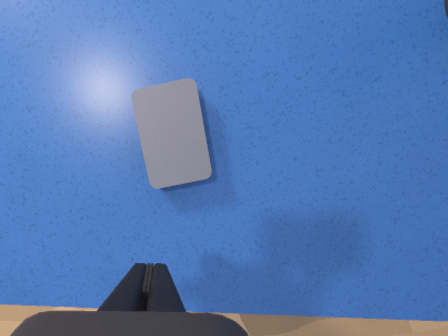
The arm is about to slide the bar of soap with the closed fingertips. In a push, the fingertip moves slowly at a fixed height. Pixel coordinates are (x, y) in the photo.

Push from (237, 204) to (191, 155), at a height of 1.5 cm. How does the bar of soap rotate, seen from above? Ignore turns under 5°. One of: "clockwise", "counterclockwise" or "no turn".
no turn
